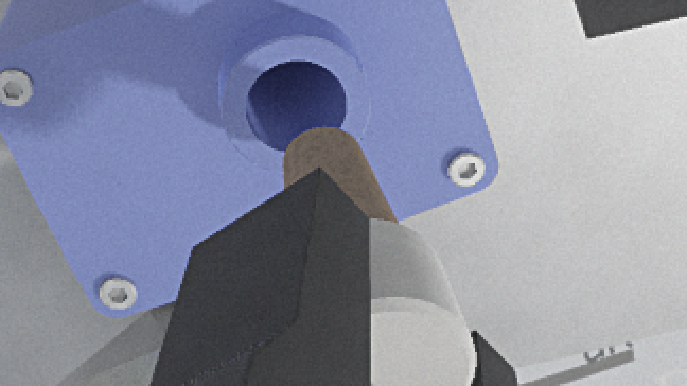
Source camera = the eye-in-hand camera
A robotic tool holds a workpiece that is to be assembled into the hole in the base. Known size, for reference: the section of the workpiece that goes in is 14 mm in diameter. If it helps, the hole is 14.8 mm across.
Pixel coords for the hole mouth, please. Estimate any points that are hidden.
(296, 107)

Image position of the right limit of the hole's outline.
(346, 96)

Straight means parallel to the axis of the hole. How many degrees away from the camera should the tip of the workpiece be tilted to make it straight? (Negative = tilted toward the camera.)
1.8°

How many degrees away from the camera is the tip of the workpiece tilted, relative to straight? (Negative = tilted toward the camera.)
-1.8°

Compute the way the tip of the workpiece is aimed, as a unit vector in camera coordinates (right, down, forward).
[-0.16, -0.33, 0.93]

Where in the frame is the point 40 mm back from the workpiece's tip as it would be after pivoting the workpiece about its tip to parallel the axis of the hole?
(365, 332)

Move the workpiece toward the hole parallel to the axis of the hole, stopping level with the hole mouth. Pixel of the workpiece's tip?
(314, 126)

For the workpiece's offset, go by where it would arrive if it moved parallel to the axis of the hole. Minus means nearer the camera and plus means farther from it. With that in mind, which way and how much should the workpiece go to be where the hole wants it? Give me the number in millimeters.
-4 mm

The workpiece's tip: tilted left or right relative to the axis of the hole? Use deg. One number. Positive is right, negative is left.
-1.0

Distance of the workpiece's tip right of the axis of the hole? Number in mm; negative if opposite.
2

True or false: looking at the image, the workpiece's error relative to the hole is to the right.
True

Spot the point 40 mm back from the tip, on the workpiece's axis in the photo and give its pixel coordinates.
(373, 339)

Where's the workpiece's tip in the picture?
(323, 163)

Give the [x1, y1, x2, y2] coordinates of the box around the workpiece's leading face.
[282, 126, 363, 198]

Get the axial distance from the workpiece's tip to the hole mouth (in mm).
12 mm
